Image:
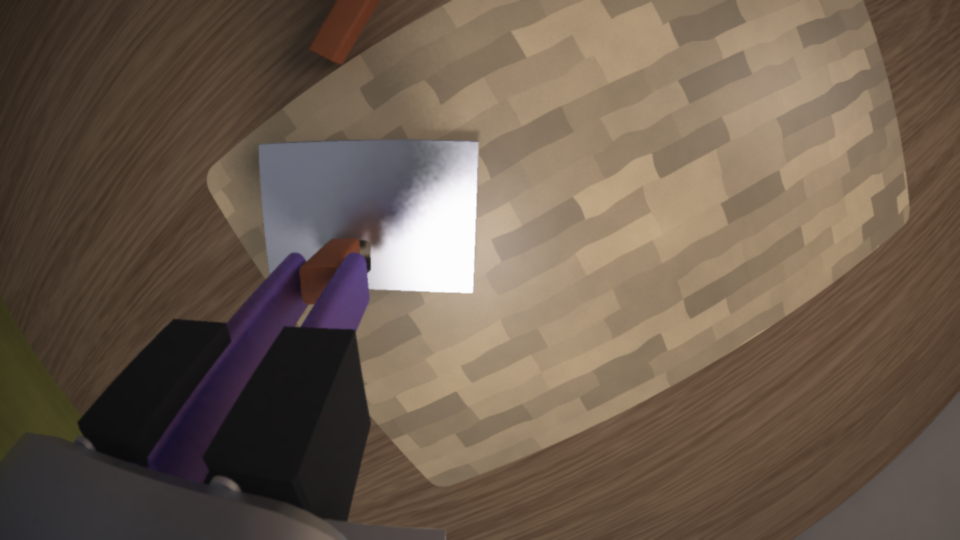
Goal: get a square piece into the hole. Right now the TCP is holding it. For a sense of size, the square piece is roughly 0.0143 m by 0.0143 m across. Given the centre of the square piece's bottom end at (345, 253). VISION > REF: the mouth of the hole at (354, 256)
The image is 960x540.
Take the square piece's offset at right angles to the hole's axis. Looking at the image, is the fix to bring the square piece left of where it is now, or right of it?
The fix is to bring it right.
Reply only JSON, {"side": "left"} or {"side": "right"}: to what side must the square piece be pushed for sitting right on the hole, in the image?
{"side": "right"}
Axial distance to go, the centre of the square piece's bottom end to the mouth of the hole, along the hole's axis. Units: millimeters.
2.2 mm
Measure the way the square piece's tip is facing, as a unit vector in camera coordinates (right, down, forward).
[-0.10, -0.28, 0.96]
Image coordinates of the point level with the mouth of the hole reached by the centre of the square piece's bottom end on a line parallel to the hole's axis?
(346, 252)
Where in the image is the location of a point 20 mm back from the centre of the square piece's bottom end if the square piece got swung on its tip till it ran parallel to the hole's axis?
(331, 268)
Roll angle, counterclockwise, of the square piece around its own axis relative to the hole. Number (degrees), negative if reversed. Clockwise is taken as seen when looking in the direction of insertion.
+1
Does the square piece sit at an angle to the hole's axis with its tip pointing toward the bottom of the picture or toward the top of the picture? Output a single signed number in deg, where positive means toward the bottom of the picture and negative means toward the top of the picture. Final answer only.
+4
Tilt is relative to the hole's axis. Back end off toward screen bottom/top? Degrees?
Toward screen top, 4°
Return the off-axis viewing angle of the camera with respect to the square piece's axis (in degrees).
18°
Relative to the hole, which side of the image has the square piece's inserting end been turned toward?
Left
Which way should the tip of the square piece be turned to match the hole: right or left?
Right
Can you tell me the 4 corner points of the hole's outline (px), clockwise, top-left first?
(337, 240), (369, 241), (370, 272), (339, 271)
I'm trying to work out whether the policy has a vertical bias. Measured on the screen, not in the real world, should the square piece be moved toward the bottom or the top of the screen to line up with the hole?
Bottom
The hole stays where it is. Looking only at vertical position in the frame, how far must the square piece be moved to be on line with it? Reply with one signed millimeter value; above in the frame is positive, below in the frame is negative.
-2.1 mm
